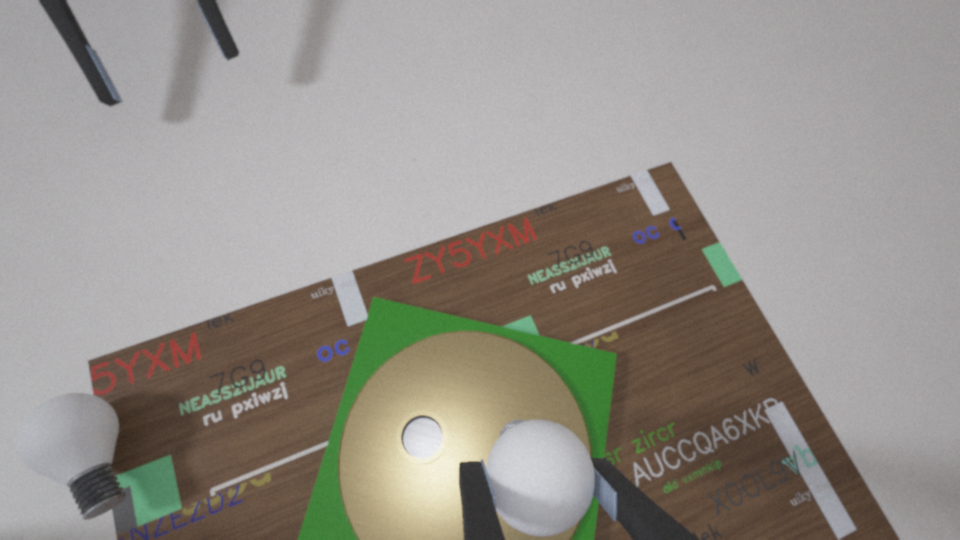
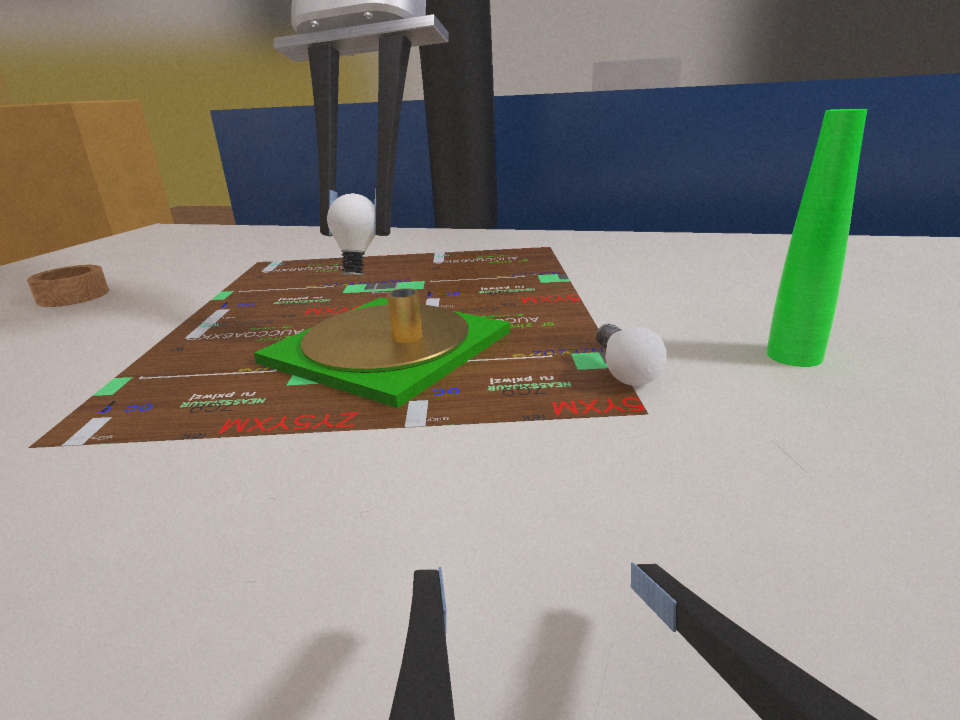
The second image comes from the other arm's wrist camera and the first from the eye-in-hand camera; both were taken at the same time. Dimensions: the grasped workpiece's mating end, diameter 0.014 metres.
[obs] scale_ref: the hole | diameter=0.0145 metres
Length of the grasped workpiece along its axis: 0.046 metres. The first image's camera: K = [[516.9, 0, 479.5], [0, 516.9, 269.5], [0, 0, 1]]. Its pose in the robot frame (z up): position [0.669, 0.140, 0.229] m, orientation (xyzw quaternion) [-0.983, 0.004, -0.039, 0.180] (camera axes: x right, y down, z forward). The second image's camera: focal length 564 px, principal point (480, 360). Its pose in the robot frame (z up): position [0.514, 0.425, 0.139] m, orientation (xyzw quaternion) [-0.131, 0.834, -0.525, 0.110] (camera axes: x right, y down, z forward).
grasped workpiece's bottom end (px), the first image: (518, 439)
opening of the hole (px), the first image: (421, 436)
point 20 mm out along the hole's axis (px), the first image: (420, 433)
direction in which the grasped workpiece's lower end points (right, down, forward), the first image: [-0.11, 0.01, 0.99]
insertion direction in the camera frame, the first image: [-0.08, 0.35, 0.93]
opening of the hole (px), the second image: (402, 293)
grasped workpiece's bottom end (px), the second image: (352, 275)
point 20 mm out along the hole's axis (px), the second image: (398, 258)
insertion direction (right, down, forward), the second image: [0.05, 0.90, 0.42]
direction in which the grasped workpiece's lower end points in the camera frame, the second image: [-0.04, 1.00, 0.09]
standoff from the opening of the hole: 8.2 mm
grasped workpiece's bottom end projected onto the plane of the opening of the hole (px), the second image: (354, 288)
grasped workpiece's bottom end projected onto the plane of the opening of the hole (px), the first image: (514, 440)
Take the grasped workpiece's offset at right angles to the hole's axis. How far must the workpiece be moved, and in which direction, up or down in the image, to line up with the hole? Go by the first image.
1.2 mm up
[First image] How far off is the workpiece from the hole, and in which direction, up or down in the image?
1.2 mm down
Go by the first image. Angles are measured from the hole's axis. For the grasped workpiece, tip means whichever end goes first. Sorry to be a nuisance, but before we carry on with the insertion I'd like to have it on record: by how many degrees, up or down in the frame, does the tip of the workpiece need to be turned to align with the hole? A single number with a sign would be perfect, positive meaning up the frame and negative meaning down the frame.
-20°
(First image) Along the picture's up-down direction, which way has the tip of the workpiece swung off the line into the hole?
Upward
